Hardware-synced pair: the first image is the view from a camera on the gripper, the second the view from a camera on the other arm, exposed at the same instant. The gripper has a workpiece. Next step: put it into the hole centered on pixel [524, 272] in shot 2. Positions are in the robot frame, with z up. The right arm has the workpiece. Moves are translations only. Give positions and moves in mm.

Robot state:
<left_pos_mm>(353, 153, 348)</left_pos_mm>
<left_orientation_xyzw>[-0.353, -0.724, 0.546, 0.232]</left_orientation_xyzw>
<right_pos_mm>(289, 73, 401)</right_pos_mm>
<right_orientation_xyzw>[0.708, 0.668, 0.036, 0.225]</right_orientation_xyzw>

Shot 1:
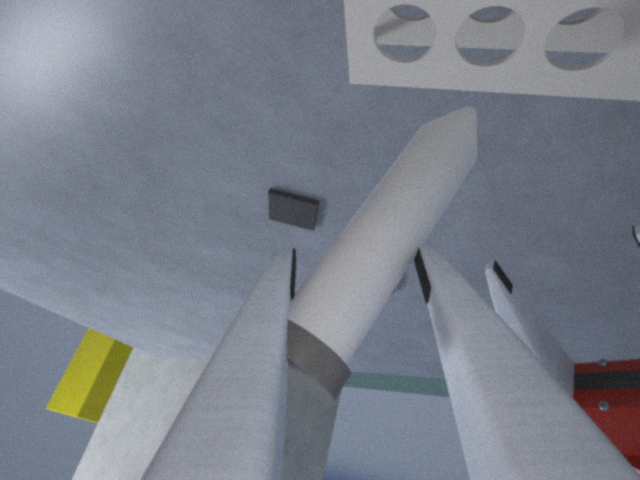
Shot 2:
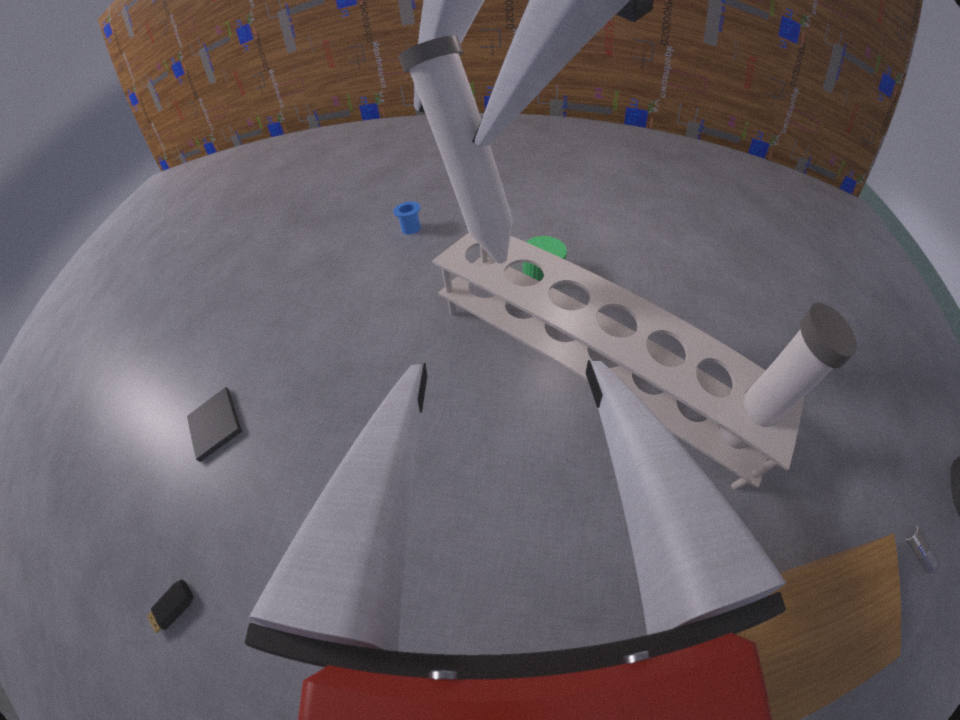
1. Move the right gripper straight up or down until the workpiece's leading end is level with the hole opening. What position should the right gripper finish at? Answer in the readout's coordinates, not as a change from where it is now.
(289, 73, 381)
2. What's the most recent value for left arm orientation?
[-0.353, -0.724, 0.546, 0.232]
